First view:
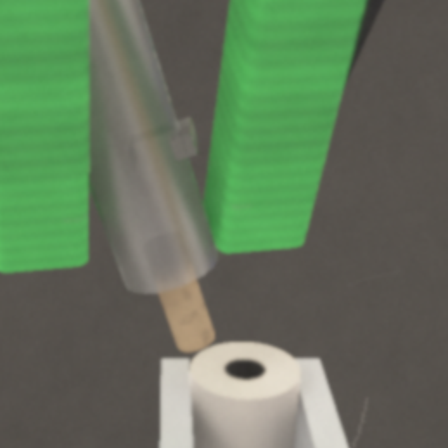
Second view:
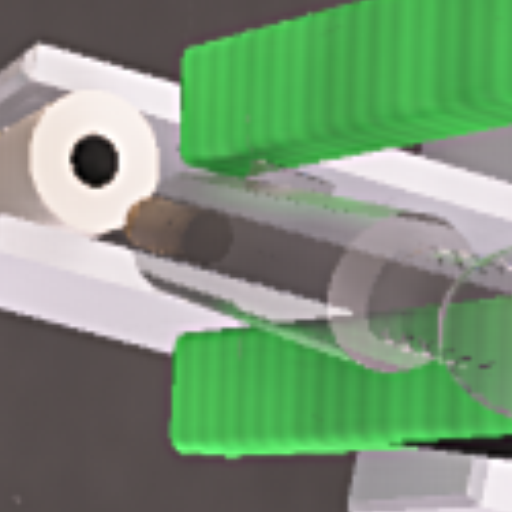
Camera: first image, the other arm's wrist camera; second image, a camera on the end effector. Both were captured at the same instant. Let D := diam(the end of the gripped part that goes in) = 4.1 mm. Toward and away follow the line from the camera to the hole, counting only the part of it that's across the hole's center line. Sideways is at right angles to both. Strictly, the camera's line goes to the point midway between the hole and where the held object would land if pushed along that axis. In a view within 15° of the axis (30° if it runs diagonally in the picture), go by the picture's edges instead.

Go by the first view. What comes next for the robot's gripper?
Tilt the gripped part's tail end 18 degrees right, pivoting on its tip. Move the gripped part 5.3 mm right and 3.6 mm away from the camera. Then push it straight in.
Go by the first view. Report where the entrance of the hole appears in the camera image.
[244, 369]
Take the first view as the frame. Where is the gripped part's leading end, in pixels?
[196, 341]
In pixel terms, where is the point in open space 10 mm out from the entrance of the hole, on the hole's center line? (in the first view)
[249, 287]
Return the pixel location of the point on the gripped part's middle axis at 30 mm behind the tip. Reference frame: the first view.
[99, 58]
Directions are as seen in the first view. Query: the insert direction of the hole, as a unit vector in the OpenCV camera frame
[0.01, 0.85, 0.53]
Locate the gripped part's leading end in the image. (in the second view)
[146, 221]
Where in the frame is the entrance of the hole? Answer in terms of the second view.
[94, 160]
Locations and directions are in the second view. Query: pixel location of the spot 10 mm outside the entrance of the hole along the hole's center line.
[155, 133]
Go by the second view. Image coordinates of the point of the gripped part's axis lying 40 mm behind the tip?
[408, 294]
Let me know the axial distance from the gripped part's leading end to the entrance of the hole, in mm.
5.3 mm
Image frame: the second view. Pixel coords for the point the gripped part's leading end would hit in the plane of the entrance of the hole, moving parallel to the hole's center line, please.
[115, 233]
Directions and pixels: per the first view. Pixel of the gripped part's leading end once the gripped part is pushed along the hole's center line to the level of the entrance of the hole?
[195, 384]
